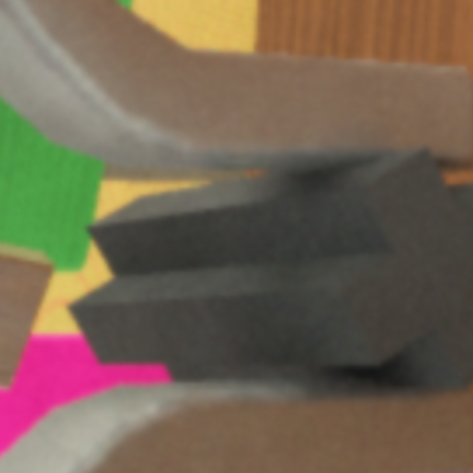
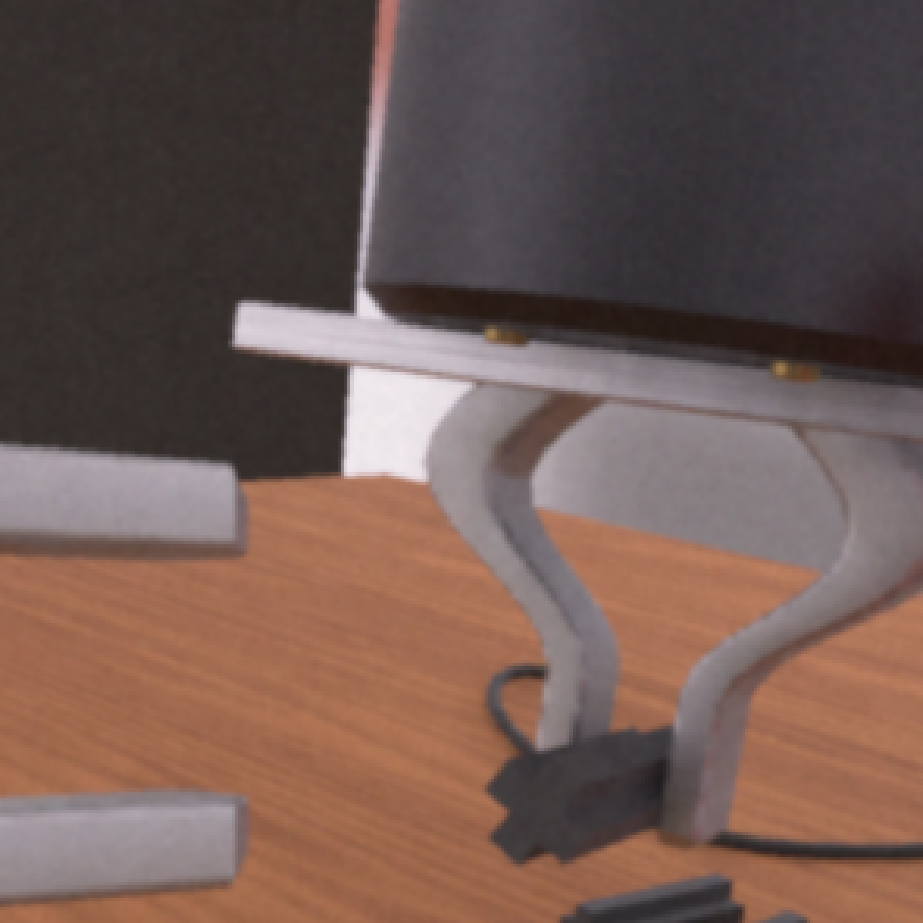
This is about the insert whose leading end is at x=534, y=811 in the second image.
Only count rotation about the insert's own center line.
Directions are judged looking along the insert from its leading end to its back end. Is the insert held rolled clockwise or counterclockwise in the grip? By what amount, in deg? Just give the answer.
Clockwise, 29 degrees
